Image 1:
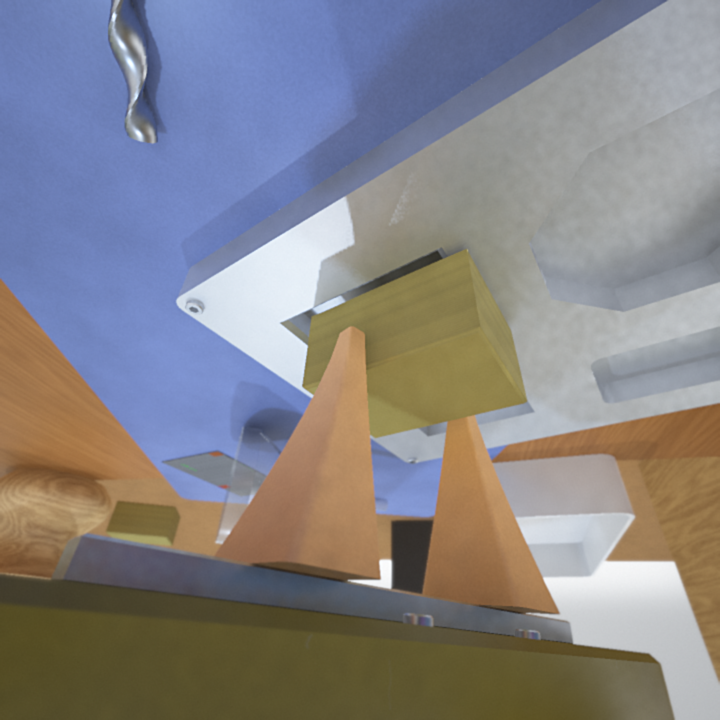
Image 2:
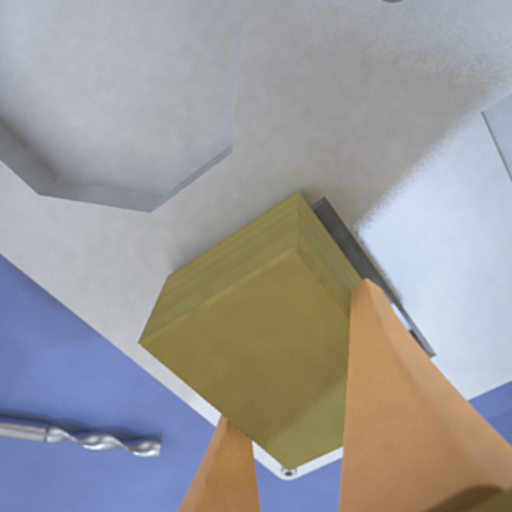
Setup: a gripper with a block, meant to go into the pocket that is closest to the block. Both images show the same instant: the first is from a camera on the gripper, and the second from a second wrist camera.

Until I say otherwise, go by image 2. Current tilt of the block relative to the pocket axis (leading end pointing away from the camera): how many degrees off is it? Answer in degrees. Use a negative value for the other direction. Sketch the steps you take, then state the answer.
Leading end at (293,307)
20 mm back along its center line: (292,355)
If it were straight, that would be at (291,355)
The difference has a component of 0.2 px closer to the camera
At about 3.22 px/mm, that's 0.2 / 3.22 = 0.1 mm
Its tail end leans asin(0.1 / 20) = 0° that way
Answer: 0
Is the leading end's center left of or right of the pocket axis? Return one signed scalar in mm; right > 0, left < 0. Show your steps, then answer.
Leading end at (293,307), pocket at (314,326)
Gap along the axis ≈ 0.3 mm
Pushed straight in, it lands at (293,306)
Its miss has a component of 21.5 px left
Scale that way ≈ 3.63 px/mm
Offset = 21.5 / 3.63 = 5.9 mm
Answer: -5.9
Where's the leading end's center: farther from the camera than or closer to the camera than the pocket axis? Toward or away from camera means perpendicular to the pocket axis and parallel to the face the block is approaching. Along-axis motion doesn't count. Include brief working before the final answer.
Image 2: leading end at (293,307), pocket at (314,326)
Image 1: leading end at (412,321), pocket at (390,331)
Let g be the gap along the axis, d the offset away from image 2's camera, and s the offset to the right in image 2
s ≈ -5.9 mm
In image 2 it looks -5.4 mm out along the axis: 0.61 g + 0.8 d + 0.03 s = -5.4
In image 1 it looks -3.2 mm out along the axis: 0.77 g - 0.05 d + 0.63 s = -3.2
Solving: g = 0.2 mm, d = -6.7 mm
Answer: closer
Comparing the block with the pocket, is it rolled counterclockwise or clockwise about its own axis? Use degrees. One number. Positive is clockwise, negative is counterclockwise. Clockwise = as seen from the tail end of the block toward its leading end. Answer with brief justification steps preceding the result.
Across its leading end, its midline runs from (238,339) to (353,272)
Matched to the pocket, that would run from (238,339) to (353,271)
So it's rolled about 1° clockwise
Answer: 1
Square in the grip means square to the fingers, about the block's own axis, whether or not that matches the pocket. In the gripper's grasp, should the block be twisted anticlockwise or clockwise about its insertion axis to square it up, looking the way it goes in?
Anticlockwise
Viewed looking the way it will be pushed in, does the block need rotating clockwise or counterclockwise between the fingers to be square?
counterclockwise
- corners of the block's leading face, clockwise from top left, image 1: (315,315), (464,250), (507,327), (376,370)
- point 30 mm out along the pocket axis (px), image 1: (390,408)
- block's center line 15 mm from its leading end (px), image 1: (413,358)
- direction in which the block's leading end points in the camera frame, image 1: [0.04, -0.82, 0.57]
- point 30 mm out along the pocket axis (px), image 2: (317,406)
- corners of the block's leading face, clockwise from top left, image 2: (173,274), (296,193), (399,336), (290,391)
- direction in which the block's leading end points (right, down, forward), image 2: [-0.04, -0.58, 0.82]
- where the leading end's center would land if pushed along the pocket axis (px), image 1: (412,320)
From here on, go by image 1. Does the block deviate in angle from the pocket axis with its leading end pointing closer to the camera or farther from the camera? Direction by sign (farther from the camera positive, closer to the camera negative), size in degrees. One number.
0
